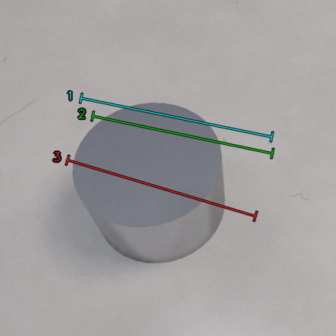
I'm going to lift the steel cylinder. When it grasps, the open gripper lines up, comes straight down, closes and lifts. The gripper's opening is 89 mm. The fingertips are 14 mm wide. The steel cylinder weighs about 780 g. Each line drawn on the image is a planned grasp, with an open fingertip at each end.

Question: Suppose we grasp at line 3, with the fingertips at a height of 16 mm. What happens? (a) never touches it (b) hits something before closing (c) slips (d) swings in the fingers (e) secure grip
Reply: e
